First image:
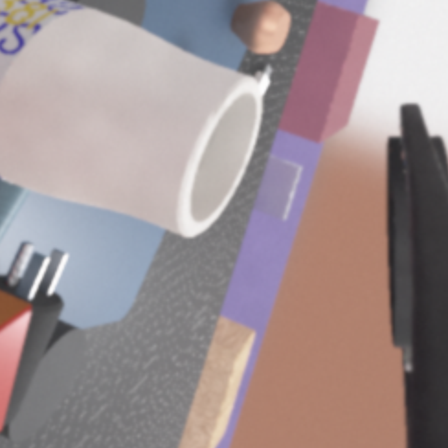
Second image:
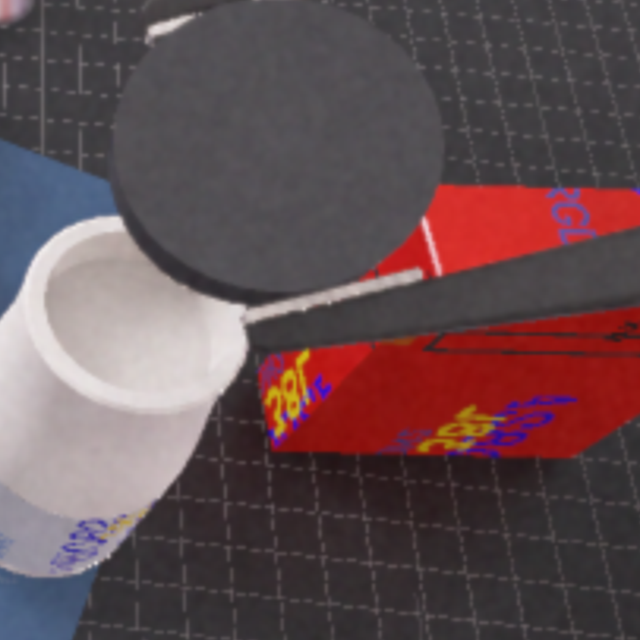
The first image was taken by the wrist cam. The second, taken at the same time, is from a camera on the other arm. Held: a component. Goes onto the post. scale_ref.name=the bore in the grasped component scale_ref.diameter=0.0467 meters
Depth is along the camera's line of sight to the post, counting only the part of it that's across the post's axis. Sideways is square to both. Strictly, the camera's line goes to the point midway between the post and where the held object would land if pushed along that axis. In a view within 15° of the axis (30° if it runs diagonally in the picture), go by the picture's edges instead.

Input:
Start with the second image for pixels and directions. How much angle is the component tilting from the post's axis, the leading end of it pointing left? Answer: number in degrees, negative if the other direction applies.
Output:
-1
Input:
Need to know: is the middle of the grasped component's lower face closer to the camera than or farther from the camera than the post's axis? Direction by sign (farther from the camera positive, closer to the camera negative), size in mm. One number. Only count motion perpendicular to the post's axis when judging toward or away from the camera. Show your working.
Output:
The second image: leading end at (259, 164), post at (136, 309)
The first image: leading end at (389, 236), post at (226, 156)
Let g be the gap along the axis, d the offset away from the second image's camera, and s the offset to the right in the second image
s ≈ 5.3 mm
In the second image it looks 31.3 mm out along the axis: 0.54 g + 0.84 d - 0.02 s = 31.3
In the first image it looks 45.5 mm out along the axis: 0.95 g - 0.06 d - 0.31 s = 45.5
Solving: g = 50.0 mm, d = 5.3 mm
=> 5.3
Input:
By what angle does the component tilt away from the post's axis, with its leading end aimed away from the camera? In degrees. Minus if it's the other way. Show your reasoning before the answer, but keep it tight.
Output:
Leading end at (259, 164)
10 mm back along its center line: (270, 147)
If it were straight, that would be at (281, 130)
The difference has a component of 17.1 px closer to the camera
At about 4.77 px/mm, that's 17.1 / 4.77 = 3.6 mm
Its back end leans asin(3.6 / 10) = 21° that way, so its leading end points farther from the camera
=> 21
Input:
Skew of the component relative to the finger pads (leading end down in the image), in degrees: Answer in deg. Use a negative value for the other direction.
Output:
0
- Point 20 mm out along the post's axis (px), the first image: (292, 180)
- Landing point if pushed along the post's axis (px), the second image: (172, 302)
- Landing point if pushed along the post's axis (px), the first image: (212, 169)
